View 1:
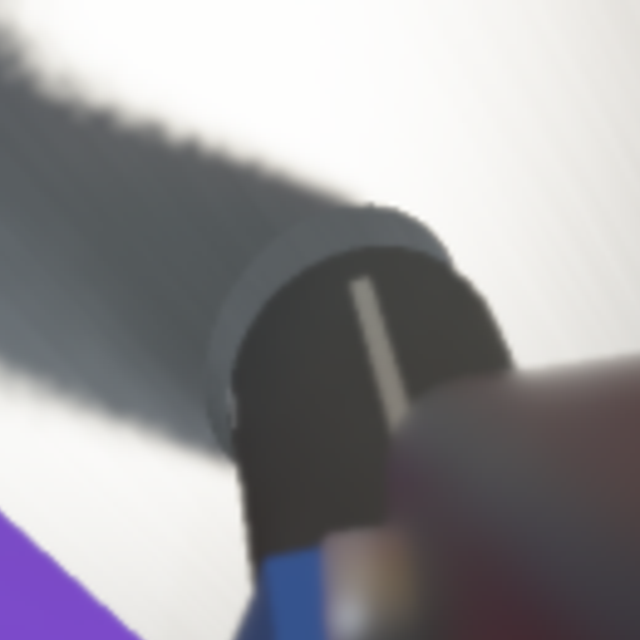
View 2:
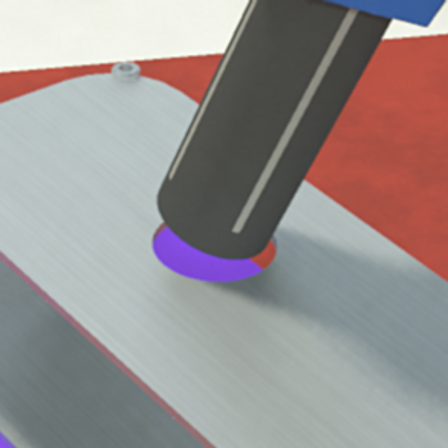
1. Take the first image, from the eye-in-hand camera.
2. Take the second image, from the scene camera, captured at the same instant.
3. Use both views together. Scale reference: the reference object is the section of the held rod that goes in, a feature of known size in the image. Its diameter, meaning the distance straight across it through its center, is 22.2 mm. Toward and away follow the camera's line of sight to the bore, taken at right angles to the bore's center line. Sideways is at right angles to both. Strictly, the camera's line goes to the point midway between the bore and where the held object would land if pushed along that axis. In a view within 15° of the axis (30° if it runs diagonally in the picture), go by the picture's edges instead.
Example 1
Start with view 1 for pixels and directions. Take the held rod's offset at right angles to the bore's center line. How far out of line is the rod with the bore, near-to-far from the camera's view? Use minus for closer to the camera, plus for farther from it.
+1 mm
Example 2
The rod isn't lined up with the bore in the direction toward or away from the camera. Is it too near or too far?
Too far
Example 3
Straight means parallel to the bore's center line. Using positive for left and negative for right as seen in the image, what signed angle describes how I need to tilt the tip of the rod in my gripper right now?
10.9°
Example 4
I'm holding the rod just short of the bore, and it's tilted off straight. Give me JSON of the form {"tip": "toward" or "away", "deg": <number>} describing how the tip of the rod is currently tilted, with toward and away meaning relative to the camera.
{"tip": "away", "deg": 16.4}
